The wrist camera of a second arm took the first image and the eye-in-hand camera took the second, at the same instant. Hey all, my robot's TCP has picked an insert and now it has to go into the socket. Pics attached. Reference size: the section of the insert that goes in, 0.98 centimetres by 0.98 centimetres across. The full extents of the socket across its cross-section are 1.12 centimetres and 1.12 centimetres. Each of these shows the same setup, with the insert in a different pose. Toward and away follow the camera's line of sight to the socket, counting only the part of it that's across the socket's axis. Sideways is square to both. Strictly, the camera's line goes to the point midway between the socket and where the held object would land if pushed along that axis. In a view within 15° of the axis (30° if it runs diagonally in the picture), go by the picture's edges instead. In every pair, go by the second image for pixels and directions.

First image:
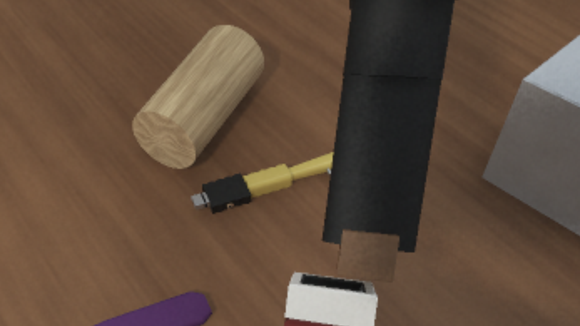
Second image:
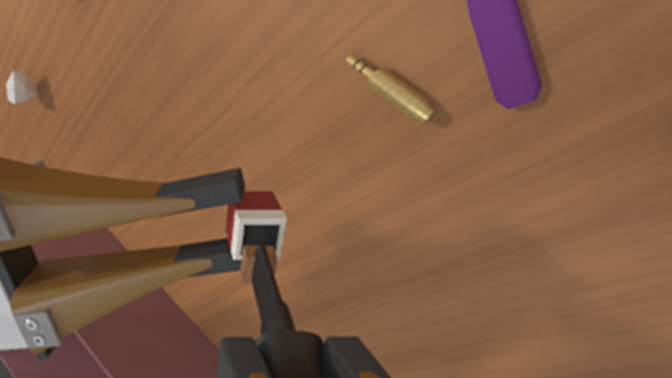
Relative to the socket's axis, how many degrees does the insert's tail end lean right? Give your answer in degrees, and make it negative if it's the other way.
-2
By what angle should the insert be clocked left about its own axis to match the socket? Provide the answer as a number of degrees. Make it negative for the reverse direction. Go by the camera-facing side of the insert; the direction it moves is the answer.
0
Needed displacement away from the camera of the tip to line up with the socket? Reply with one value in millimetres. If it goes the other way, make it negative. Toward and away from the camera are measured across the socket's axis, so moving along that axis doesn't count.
-5
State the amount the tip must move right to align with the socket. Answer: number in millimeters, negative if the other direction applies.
3
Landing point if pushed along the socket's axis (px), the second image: (255, 253)

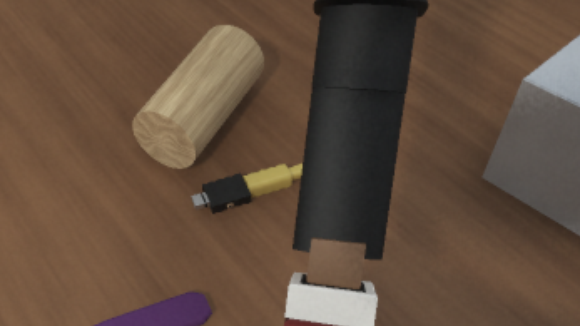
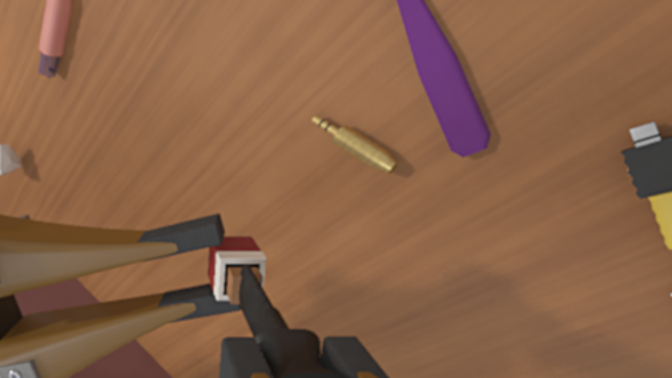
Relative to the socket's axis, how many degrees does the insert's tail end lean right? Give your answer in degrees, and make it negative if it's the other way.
0
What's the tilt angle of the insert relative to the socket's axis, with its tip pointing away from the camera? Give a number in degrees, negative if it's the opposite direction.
0
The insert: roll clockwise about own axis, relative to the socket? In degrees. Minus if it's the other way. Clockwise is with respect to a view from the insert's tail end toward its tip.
0
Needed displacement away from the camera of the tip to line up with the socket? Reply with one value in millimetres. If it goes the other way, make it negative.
0
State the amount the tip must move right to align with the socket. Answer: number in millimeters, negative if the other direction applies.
0
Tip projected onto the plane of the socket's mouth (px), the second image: (241, 279)

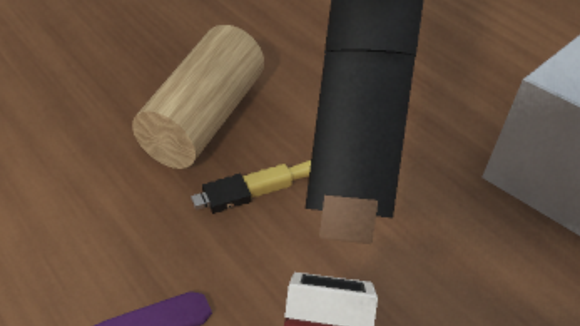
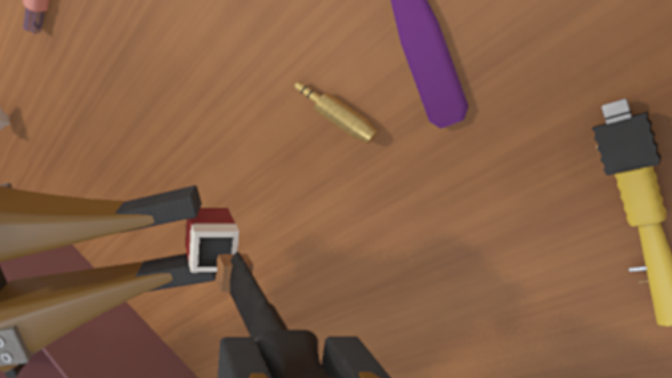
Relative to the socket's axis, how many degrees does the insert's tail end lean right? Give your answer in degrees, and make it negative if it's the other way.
4
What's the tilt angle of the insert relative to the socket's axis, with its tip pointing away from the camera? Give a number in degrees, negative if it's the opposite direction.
-2
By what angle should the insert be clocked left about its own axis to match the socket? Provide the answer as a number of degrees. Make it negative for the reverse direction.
0
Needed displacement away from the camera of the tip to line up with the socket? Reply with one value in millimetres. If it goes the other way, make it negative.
-3
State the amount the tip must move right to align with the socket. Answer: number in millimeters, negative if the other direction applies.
-3
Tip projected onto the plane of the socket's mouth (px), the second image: (226, 255)

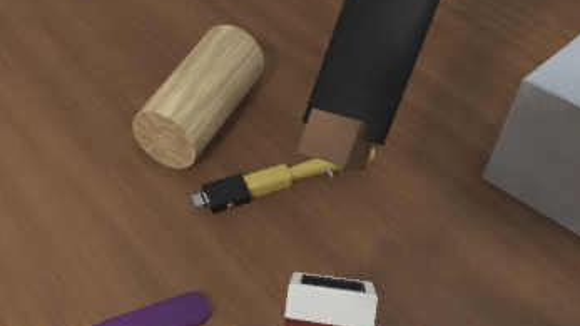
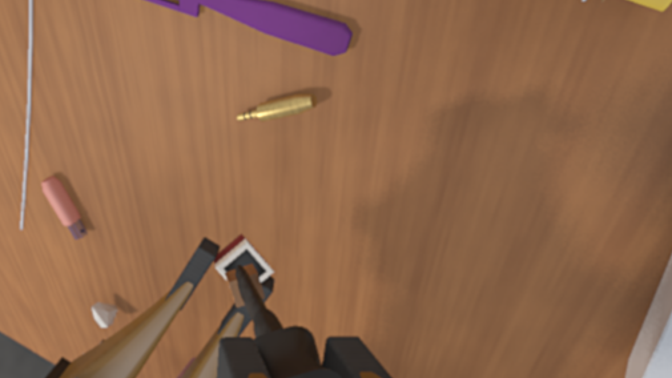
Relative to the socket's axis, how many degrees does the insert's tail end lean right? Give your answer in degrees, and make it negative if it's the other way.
7
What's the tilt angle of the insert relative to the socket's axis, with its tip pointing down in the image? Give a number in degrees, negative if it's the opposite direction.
-11
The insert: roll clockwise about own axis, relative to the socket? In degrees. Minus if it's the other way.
23
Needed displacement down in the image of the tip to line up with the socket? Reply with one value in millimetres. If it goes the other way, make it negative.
1
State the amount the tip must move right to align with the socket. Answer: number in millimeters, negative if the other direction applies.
4
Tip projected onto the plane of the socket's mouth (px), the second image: (235, 266)

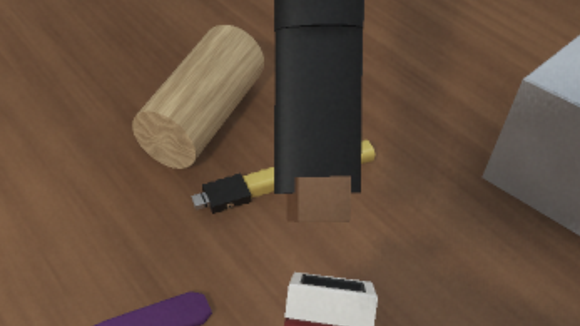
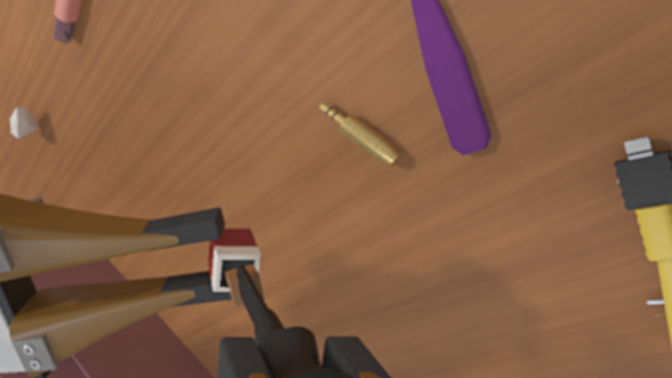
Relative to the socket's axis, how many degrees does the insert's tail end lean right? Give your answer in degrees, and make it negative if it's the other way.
5
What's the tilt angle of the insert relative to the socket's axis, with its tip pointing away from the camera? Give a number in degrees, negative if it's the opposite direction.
5
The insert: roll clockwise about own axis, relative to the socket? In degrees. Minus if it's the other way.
-16
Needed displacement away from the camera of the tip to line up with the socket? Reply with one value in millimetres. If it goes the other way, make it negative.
4
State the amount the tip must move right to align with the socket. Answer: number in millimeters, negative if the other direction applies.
-1
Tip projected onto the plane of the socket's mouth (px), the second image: (237, 263)
